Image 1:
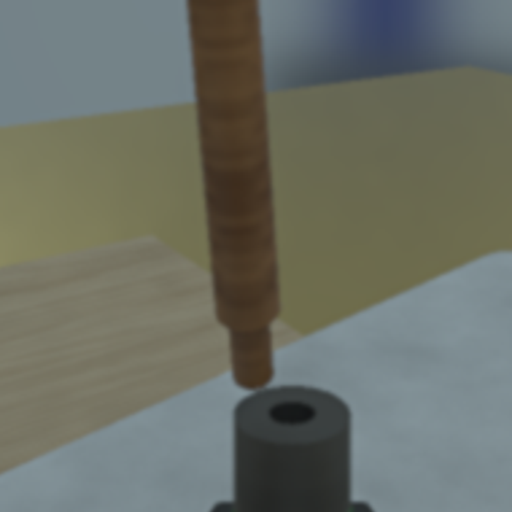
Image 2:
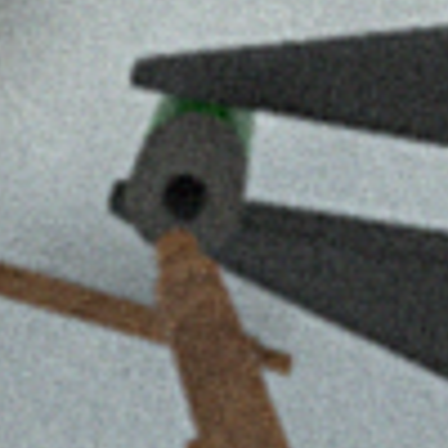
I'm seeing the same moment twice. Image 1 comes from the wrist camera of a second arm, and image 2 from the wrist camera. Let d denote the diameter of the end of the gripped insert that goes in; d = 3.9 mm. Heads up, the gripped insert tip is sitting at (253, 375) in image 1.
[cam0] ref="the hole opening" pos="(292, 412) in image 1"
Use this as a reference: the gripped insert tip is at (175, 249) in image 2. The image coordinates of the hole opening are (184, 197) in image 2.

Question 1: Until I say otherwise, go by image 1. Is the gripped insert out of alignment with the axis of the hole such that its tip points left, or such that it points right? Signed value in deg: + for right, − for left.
4
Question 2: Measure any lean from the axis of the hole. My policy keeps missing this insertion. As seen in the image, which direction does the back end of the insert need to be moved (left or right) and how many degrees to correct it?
Right, 4 degrees
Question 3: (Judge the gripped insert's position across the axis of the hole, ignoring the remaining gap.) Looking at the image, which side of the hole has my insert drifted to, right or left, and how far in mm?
Left, 3.5 mm
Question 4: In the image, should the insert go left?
No
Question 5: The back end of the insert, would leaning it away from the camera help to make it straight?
Yes
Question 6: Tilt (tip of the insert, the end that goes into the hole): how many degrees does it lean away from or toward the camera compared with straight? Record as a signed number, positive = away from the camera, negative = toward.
16°
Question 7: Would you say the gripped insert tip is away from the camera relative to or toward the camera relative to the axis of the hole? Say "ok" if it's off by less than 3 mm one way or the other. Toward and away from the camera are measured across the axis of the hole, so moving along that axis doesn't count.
ok
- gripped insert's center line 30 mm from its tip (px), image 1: (228, 74)
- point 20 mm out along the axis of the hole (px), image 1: (292, 195)
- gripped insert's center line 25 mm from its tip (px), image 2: (229, 404)
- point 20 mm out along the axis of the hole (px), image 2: (161, 283)
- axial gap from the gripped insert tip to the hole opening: 3.5 mm
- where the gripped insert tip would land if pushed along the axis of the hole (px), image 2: (179, 235)
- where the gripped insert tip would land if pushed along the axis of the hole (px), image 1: (253, 413)
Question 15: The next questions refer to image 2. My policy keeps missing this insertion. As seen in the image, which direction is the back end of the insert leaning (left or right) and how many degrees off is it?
Right, 16 degrees
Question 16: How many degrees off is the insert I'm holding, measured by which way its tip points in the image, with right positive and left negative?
-16°
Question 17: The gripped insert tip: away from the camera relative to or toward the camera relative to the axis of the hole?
away
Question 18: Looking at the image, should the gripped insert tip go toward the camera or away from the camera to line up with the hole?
toward
